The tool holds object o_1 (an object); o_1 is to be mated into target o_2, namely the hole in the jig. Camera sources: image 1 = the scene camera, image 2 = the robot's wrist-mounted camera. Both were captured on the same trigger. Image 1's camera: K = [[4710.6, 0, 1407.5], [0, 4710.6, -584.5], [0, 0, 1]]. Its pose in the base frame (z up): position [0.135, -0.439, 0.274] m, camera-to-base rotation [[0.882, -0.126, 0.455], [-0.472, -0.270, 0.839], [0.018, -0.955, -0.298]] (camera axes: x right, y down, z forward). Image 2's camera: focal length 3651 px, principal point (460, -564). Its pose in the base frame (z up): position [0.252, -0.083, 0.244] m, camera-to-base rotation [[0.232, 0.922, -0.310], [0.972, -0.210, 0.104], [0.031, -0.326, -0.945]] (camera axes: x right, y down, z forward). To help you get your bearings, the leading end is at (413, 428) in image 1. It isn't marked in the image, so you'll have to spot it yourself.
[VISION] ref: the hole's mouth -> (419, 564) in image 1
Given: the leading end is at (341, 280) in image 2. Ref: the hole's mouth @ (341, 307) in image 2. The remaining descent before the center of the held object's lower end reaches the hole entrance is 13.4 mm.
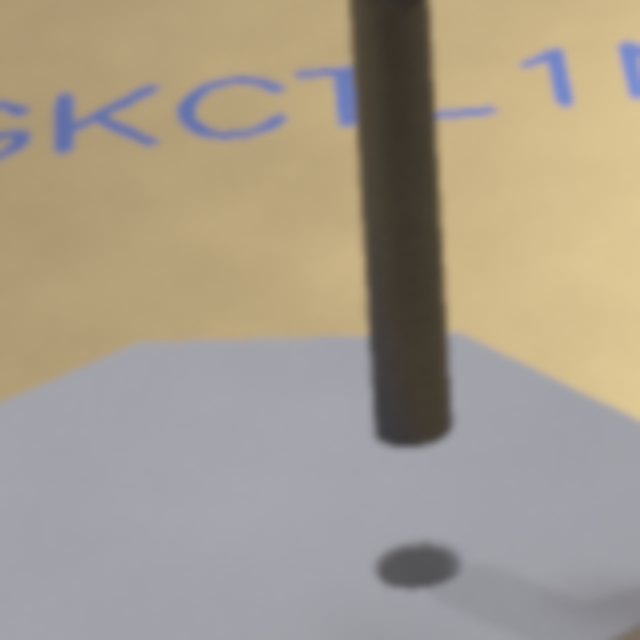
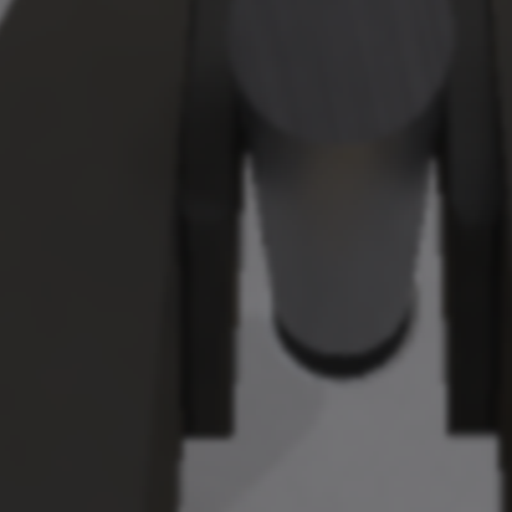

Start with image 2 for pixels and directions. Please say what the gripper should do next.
It's lined up and straight, so guide it straight in.
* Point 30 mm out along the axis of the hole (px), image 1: (403, 256)
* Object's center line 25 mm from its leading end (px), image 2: (341, 212)
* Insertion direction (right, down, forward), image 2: [-0.03, 0.33, 0.95]
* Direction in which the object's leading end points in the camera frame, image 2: [-0.03, 0.33, 0.94]
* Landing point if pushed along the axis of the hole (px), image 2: (341, 309)
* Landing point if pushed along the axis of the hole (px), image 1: (420, 564)
